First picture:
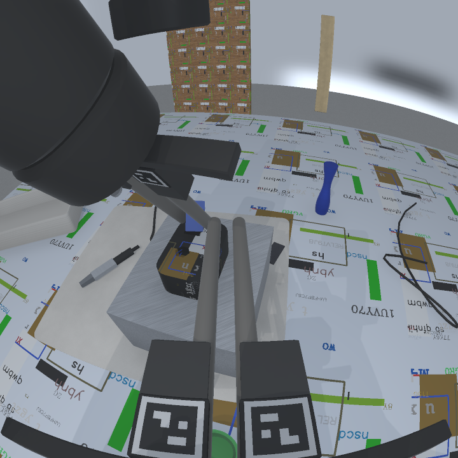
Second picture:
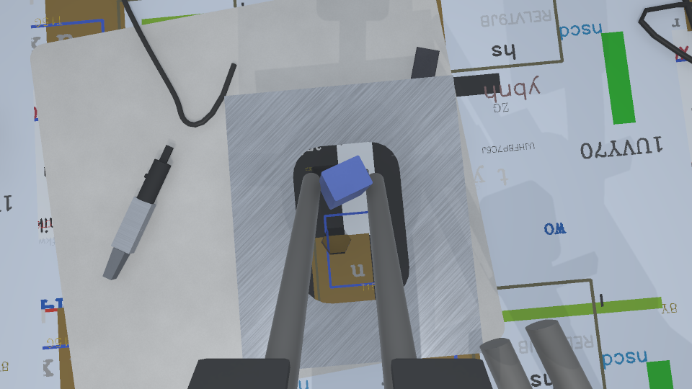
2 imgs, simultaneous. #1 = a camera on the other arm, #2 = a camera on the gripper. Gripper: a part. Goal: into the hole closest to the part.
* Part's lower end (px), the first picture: (194,227)
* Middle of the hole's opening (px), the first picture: (193,230)
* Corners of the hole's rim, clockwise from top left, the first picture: (188,224), (204,227), (199,236), (183,233)
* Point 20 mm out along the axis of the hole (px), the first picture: (190,211)
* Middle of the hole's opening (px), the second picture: (330,179)
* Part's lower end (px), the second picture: (340,189)
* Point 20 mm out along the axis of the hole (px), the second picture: (327,173)
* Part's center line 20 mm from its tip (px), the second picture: (346,179)
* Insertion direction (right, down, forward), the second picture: [0.01, 0.06, 1.00]
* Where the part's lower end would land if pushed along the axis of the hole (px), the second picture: (340,191)
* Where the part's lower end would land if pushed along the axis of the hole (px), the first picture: (195,235)

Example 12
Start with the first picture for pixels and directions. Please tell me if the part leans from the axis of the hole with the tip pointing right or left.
Left

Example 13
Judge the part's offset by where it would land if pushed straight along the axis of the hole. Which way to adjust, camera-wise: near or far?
Far.

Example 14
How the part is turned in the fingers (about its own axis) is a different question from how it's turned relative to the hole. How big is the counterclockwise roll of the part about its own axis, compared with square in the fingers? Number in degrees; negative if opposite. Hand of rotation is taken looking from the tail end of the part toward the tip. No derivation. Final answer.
+27

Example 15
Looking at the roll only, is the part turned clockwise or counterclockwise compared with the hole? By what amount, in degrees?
Counterclockwise, 21 degrees

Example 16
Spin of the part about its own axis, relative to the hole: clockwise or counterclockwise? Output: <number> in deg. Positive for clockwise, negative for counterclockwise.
-21

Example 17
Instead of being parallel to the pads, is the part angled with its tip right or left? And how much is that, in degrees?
Hard to tell from this view: somewhere between 13 degrees left and 19 degrees right. I'd look again from closer, or from another side.

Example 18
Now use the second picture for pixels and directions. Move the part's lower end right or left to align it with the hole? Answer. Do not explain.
Left

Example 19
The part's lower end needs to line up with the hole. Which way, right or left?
Left
